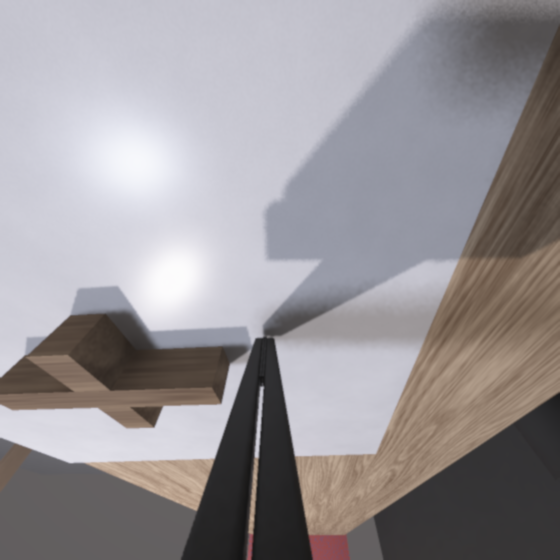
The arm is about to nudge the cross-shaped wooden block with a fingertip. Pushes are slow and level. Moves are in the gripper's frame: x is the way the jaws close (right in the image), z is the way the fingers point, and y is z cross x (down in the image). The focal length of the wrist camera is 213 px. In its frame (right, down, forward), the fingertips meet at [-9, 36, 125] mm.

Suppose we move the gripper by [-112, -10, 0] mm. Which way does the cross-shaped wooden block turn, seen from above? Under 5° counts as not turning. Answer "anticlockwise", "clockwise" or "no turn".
anticlockwise
